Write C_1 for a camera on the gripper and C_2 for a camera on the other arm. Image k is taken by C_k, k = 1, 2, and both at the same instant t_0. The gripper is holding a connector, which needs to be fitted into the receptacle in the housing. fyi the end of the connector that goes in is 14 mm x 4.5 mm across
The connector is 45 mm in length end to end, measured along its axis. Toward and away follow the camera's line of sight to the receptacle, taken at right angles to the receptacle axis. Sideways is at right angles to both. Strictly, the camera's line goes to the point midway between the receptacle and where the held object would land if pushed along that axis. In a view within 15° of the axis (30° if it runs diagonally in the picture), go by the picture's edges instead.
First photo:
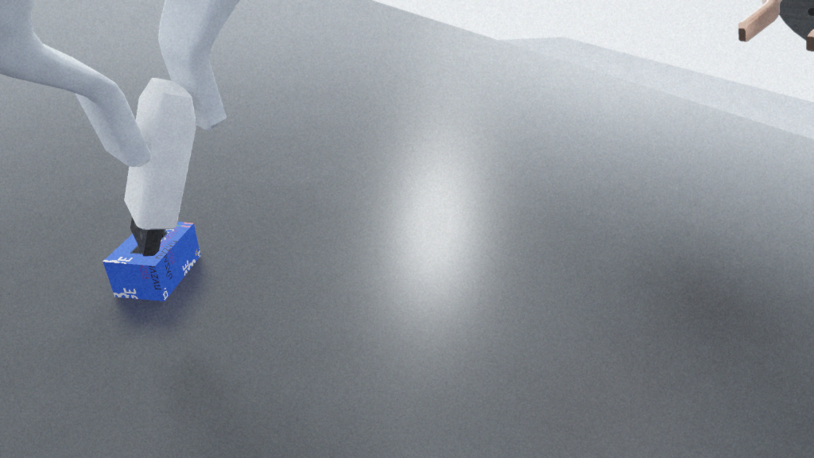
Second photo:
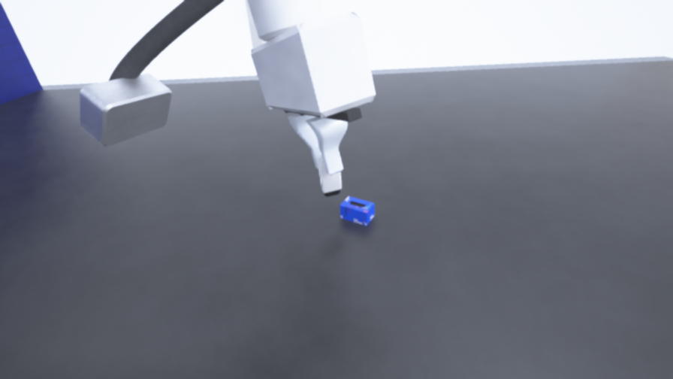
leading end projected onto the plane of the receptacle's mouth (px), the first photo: [154, 277]

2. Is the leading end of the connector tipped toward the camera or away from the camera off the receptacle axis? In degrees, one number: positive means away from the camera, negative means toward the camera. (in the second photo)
+19

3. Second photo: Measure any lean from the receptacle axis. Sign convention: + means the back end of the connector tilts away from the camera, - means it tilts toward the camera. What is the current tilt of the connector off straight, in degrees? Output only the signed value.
-19
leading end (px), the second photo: [332, 193]
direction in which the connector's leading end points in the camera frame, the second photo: [0.08, 0.64, 0.77]
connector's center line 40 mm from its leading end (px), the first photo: [168, 106]
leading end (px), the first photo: [145, 242]
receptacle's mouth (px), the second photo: [357, 204]

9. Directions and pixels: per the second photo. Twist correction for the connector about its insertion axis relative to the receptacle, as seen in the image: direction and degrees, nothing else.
clockwise 43°

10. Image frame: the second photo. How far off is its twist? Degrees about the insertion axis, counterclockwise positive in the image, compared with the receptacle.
+43
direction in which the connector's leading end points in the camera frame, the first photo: [-0.36, 0.85, 0.39]
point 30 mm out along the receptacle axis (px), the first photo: [128, 154]
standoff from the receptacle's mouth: 12 mm
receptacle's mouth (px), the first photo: [151, 241]
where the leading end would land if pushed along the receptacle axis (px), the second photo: [333, 205]
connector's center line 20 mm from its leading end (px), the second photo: [330, 178]

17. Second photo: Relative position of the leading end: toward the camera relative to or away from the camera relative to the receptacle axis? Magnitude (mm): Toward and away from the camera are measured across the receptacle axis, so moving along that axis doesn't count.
toward, 1 mm

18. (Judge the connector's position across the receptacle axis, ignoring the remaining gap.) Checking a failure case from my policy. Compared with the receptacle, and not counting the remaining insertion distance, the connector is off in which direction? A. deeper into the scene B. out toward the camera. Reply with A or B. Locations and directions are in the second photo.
B
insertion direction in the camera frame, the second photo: [0.04, 0.85, 0.52]
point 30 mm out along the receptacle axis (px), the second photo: [356, 174]

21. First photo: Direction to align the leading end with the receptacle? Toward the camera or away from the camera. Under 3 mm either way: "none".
away

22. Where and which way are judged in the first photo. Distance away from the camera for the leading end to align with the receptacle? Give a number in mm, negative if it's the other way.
+21
